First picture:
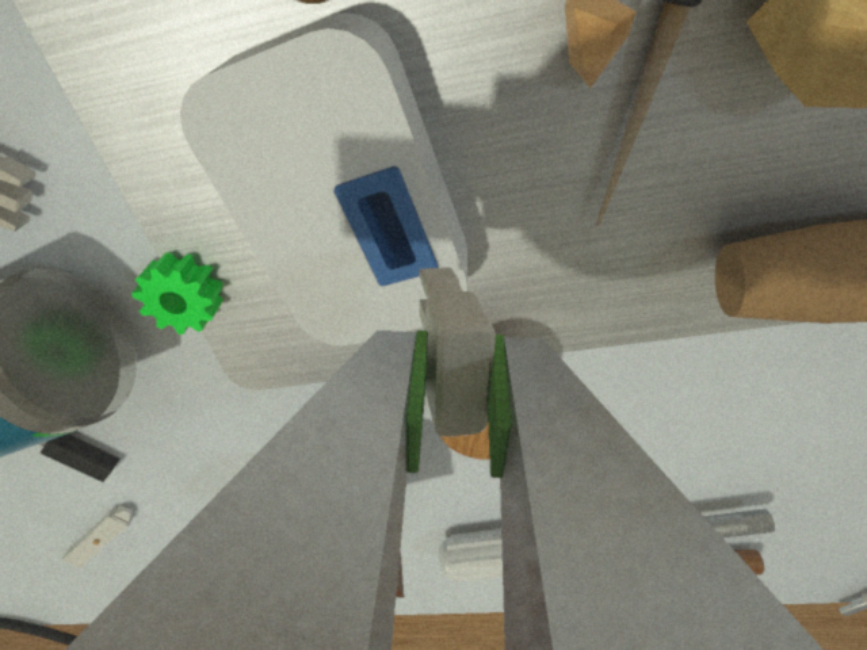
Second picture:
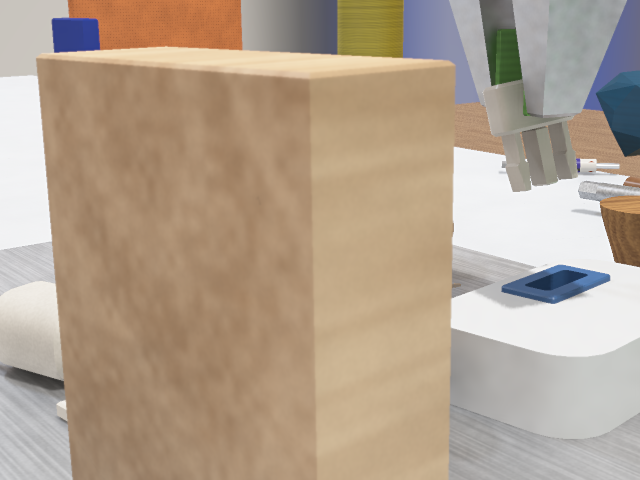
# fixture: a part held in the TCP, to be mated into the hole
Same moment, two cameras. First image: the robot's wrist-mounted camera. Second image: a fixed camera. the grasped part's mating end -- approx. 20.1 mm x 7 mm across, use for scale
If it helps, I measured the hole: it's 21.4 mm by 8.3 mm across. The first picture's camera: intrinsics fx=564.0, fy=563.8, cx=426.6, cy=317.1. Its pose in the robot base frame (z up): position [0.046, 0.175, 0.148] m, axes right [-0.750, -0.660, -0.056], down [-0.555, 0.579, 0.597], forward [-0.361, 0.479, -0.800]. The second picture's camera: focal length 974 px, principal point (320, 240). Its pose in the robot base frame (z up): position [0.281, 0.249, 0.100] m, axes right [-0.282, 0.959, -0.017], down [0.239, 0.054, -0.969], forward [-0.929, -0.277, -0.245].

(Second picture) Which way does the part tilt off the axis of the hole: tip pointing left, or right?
Right
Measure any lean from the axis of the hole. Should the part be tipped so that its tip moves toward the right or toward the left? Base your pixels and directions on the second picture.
Its tip should move toward the left.
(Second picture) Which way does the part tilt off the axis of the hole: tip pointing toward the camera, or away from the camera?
Toward
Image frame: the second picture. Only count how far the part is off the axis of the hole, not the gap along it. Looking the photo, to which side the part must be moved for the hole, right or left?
Right
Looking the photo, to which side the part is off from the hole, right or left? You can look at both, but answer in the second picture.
Left
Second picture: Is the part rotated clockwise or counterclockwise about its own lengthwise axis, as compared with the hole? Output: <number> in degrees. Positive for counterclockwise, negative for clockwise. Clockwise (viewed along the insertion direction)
-21
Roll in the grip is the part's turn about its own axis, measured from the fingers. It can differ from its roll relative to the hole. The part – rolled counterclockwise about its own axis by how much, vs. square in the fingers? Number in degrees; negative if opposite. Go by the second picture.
1
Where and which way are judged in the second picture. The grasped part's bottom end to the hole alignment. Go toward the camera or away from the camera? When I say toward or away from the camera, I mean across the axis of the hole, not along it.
Toward
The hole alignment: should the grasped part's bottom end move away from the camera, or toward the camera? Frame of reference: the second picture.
Toward
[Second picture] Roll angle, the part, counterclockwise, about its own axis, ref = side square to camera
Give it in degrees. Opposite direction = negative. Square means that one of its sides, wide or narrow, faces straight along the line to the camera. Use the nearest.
35
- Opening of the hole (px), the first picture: (387, 232)
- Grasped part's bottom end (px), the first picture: (434, 305)
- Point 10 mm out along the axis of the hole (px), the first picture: (383, 252)
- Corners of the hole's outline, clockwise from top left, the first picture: (355, 199), (386, 189), (418, 262), (388, 270)
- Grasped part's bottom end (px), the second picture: (545, 184)
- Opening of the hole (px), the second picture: (556, 279)
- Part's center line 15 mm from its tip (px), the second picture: (534, 133)
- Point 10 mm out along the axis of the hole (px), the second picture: (558, 244)
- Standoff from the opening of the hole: 24.2 mm
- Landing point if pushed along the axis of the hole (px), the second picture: (542, 266)
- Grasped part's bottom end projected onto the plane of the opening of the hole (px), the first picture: (439, 250)
